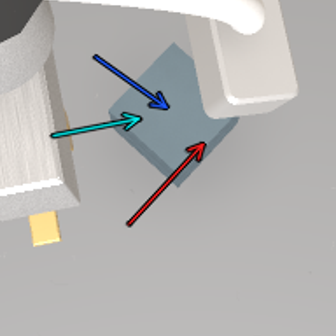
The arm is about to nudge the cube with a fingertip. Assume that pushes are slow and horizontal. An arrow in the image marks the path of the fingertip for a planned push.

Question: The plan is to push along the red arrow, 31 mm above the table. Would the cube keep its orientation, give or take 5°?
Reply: No.
